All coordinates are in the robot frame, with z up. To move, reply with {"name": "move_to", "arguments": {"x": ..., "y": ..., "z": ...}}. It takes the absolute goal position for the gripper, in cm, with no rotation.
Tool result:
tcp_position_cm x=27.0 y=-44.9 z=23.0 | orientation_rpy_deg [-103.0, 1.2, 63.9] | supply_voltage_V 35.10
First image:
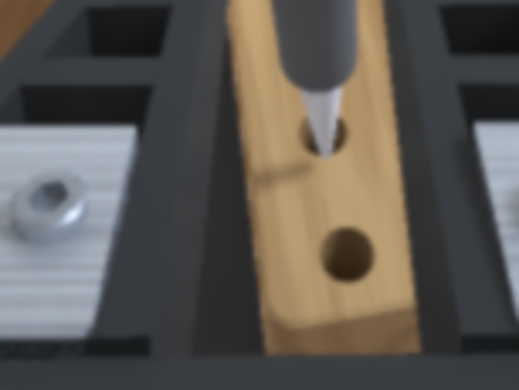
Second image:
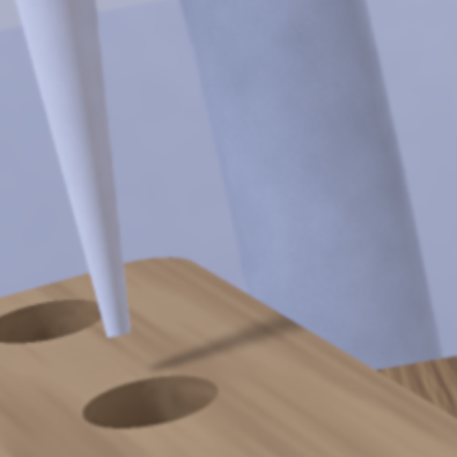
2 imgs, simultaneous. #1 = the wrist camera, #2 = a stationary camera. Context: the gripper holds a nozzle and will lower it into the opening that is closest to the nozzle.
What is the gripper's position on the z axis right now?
23.0
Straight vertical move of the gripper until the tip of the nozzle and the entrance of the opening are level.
{"name": "move_to", "arguments": {"x": 27.0, "y": -44.9, "z": 22.6}}
